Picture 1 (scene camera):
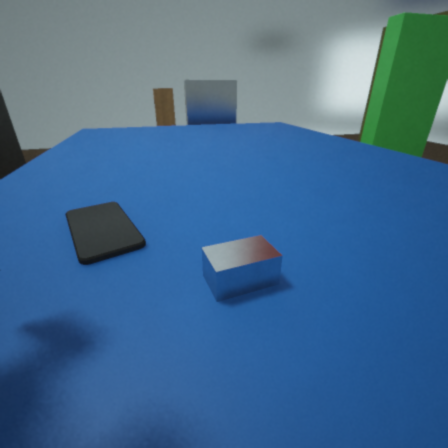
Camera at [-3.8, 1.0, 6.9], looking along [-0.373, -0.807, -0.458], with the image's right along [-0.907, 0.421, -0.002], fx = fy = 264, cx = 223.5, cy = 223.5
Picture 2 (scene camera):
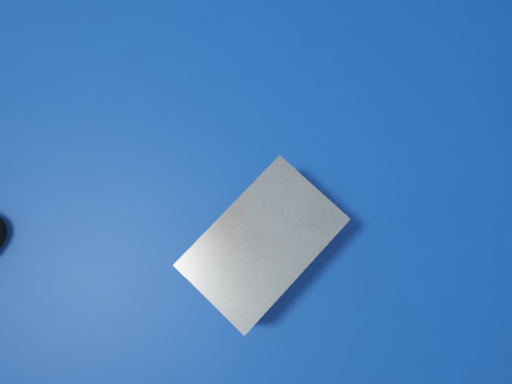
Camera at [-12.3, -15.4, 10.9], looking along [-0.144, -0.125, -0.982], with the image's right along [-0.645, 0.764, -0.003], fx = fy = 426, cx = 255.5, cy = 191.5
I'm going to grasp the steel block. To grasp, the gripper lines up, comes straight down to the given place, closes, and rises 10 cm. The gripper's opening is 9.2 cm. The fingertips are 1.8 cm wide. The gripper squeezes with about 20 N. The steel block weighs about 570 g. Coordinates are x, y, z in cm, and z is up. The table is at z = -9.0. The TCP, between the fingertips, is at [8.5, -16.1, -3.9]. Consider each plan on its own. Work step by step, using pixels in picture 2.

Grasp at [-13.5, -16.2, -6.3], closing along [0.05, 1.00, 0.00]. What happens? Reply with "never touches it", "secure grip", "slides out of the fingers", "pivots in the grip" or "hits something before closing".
Open fingertips: [182, 162] and [350, 318]
Their height above the table: 2.7 cm
Way in: clear.
The fingers overlap it by 0.5 cm from their tips.
Width at the pads: 3.7 cm
Once gripped, the pads press on it head-on.
Weight: about 570 g
Center of mass: [262, 244], 0.2 cm horizontally from the middle of where it's gripped
The pads can hold that.
Answer: secure grip

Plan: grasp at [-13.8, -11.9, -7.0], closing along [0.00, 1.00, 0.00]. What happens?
Open fingertips: [260, 230] and [439, 381]
Their height above the table: 2.0 cm
Way in: a finger hits the steel block at [235, 239].
Answer: A finger hits the steel block on the way in.

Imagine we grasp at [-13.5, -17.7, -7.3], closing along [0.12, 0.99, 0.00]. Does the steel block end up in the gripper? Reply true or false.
Open fingertips: [165, 142] and [309, 298]
Their height above the table: 1.7 cm
Way in: clear.
The fingers overlap it by 1.5 cm from their tips.
Width at the pads: 3.8 cm
Once gripped, the pads press on it head-on.
Weight: about 570 g
Center of mass: [262, 244], 0.1 cm horizontally from the middle of where it's gripped
The pads can hold that.
Answer: true

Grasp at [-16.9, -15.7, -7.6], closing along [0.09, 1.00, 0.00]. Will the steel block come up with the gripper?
Open fingertips: [247, 119] and [397, 265]
Their height above the table: 1.4 cm
Way in: clear.
The fingers overlap it by 1.8 cm from their tips.
Width at the pads: 3.7 cm
Once gripped, the pads press on it head-on.
Weight: about 570 g
Center of mass: [262, 244], 3.0 cm horizontally from the middle of where it's gripped
The pads can hold that.
Answer: Yes

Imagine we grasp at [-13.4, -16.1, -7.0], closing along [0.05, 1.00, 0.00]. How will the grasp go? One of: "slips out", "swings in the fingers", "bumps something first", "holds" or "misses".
Open fingertips: [184, 170] and [346, 320]
Their height above the table: 2.0 cm
Way in: clear.
The fingers overlap it by 1.2 cm from their tips.
Width at the pads: 3.7 cm
Once gripped, the pads press on it head-on.
Weight: about 570 g
Center of mass: [262, 244], 0.0 cm horizontally from the middle of where it's gripped
The pads can hold that.
Answer: holds

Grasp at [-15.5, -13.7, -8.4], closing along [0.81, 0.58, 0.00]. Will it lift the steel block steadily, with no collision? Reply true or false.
Open fingertips: [326, 351] and [336, 145]
Their height above the table: 0.6 cm
Way in: clear.
The fingers overlap it by 2.5 cm from their tips.
They meet a corner or a slope.
That's too steep for friction to hold.
Answer: false
